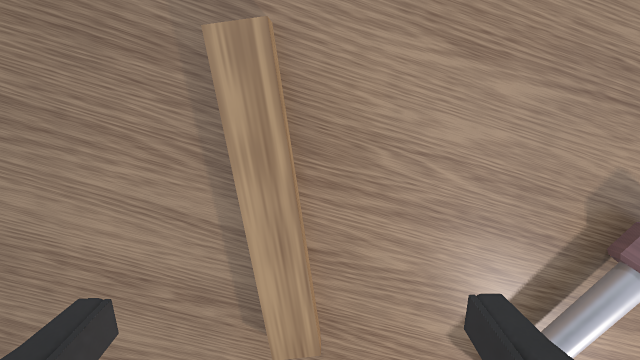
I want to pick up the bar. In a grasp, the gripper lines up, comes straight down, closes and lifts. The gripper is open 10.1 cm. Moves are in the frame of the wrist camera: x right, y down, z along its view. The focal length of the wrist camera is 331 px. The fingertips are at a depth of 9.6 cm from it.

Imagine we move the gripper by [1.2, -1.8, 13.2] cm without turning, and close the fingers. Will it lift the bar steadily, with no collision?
No

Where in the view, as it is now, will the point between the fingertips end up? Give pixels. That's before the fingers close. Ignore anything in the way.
[325, 209]

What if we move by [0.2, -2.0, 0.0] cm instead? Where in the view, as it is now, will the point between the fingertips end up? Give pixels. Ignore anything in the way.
[299, 242]

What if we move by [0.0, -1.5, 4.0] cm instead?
[300, 237]

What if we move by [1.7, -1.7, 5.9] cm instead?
[338, 226]

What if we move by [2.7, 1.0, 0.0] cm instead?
[384, 348]

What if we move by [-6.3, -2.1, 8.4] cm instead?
[189, 213]

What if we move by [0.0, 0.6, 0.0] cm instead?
[291, 332]

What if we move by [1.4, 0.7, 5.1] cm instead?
[333, 281]

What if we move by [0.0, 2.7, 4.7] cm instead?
[301, 331]
